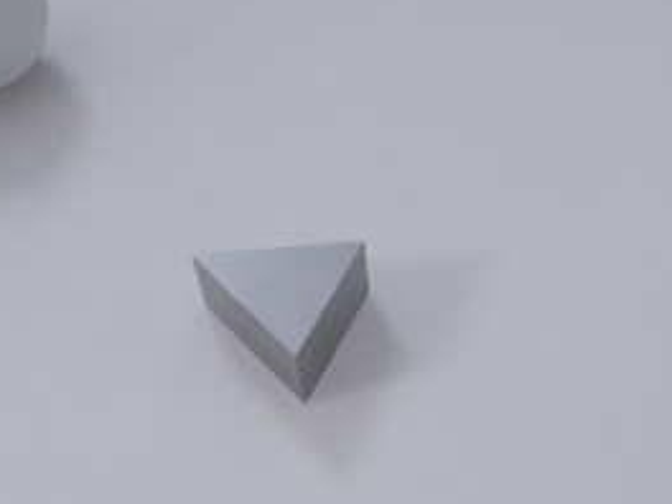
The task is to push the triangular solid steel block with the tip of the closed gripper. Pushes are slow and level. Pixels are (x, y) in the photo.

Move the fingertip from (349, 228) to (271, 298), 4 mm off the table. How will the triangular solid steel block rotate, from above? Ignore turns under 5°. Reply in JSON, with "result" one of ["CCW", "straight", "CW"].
{"result": "CCW"}
